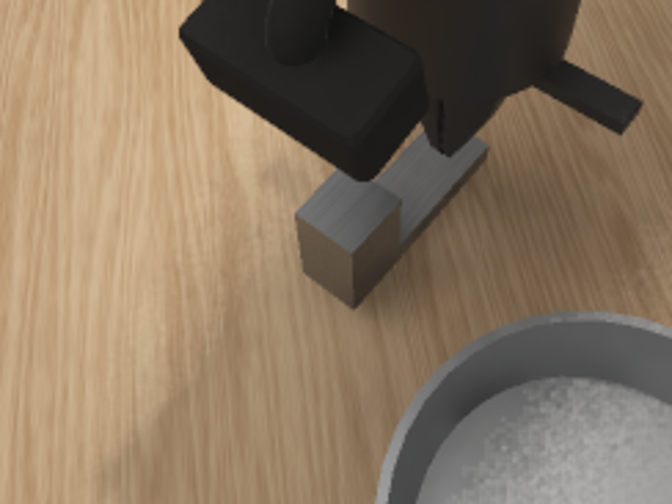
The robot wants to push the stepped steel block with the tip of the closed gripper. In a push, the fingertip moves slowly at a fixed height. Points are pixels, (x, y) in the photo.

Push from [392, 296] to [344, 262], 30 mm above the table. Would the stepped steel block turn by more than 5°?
Yes.
